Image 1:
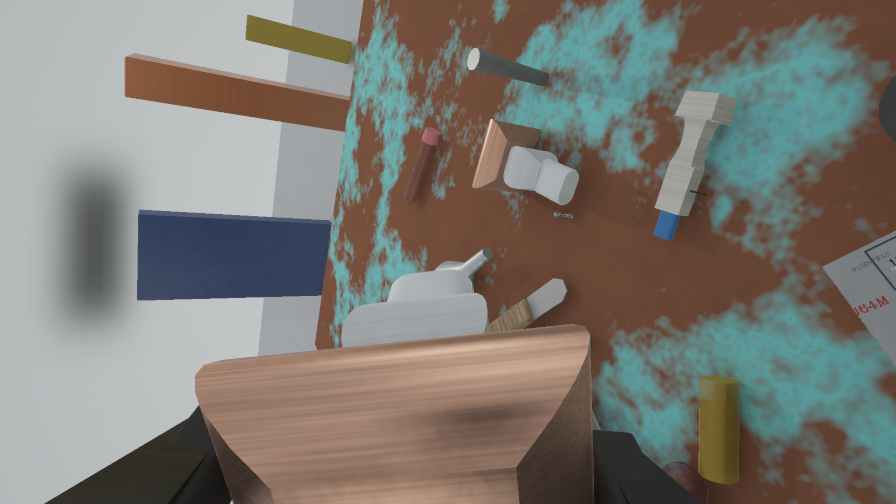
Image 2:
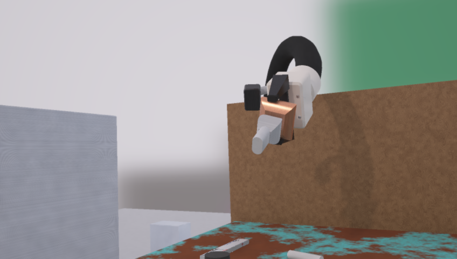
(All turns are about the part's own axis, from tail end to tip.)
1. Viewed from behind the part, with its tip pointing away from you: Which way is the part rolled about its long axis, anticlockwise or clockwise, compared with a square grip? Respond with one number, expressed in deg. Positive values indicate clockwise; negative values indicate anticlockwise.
-12
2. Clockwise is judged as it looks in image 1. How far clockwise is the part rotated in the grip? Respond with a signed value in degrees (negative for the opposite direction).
-12
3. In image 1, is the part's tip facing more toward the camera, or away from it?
away
